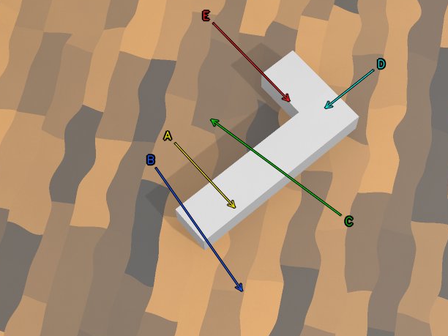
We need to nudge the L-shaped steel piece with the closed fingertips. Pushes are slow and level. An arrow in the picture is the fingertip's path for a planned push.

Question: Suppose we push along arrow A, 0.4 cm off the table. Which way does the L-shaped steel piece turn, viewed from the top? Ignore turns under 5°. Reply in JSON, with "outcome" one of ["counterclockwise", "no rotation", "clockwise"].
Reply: {"outcome": "counterclockwise"}
